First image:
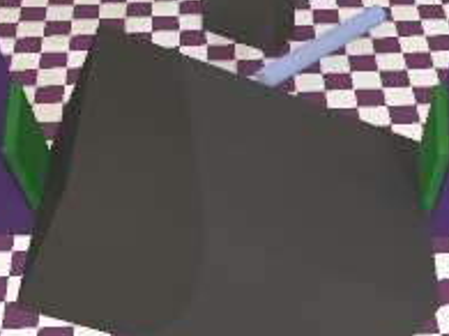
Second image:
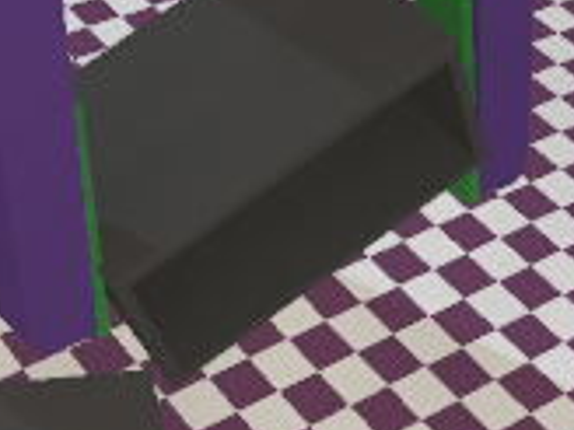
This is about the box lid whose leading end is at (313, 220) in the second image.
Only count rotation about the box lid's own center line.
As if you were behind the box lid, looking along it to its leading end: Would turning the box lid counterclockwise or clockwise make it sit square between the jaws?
Counterclockwise

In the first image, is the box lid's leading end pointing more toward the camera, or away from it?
Away

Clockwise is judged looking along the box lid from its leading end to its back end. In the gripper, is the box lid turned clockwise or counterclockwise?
Counterclockwise

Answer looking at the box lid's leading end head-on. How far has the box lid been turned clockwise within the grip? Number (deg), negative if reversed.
-24.9

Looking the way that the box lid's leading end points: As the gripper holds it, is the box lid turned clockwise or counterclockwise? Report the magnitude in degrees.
Clockwise, 24.9°
